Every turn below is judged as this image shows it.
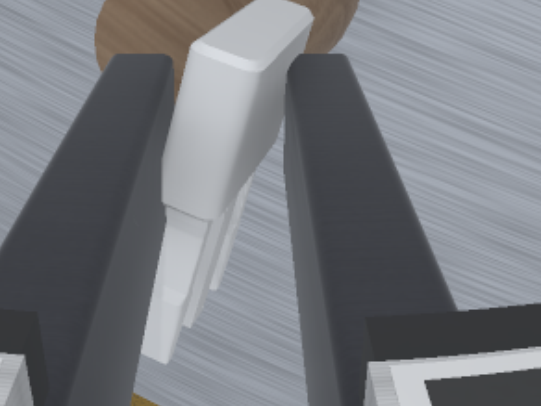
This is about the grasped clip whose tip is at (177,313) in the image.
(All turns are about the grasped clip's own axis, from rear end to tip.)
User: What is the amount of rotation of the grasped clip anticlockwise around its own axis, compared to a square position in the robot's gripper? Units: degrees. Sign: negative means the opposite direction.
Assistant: -18
